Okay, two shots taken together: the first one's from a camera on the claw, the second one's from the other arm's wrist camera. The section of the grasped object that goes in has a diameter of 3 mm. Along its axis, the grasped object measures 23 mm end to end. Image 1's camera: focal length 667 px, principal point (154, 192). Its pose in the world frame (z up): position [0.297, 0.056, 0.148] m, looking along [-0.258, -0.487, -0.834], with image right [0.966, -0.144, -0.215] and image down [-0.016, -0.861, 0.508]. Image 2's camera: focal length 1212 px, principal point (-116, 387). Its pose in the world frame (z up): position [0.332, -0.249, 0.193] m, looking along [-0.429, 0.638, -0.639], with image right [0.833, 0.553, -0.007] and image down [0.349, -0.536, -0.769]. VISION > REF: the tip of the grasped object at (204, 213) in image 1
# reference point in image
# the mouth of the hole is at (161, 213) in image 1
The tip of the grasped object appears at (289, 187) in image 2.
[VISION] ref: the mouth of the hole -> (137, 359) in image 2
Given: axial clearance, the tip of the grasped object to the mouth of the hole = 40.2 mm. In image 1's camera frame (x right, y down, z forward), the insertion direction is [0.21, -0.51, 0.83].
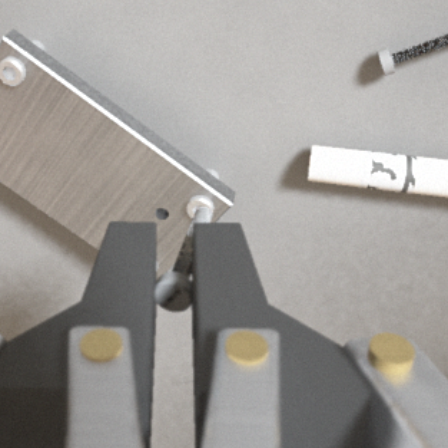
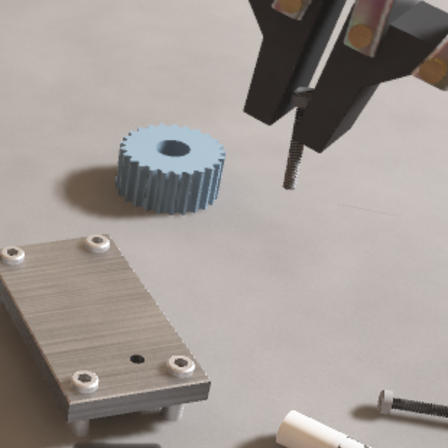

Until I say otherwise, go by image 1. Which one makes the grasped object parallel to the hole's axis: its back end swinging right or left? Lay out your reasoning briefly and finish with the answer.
Tip at (204, 213)
20 mm back along its center line: (176, 286)
If it were straight, that would be at (182, 288)
The difference has a component of 6.8 px left
At about 6.99 px/mm, that's 6.8 / 6.99 = 1.0 mm
Its back end leans asin(1.0 / 20) = 3° that way, so its tip points right
So: Right
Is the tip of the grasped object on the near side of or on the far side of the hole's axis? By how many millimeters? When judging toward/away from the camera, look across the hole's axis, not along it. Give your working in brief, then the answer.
Image 1: tip at (204, 213), hole at (161, 213)
Image 2: tip at (289, 187), hole at (137, 359)
Let g be the gap along the axis, d the offset away from image 1's camera, and s the offset to the right in image 1
s ≈ 7.9 mm
In image 1 it looks -2.6 mm out along the axis: 0.57 g + 0.82 d - 0.03 s = -2.6
In image 2 it looks 42.7 mm out along the axis: 0.79 g - 0.45 d - 0.41 s = 42.7
Solving: g = 40.5 mm, d = -31.0 mm
So: Near side, 31.0 mm
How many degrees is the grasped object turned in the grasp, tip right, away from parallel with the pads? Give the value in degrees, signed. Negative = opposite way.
13
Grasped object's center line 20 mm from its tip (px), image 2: (304, 103)
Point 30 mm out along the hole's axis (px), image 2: (154, 252)
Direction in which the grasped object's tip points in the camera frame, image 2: [0.04, 0.79, 0.61]
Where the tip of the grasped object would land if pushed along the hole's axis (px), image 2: (255, 332)
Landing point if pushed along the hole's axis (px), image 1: (232, 114)
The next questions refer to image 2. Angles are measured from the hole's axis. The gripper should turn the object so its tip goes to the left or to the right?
So the tip goes to the left.
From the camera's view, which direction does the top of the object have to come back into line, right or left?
Right
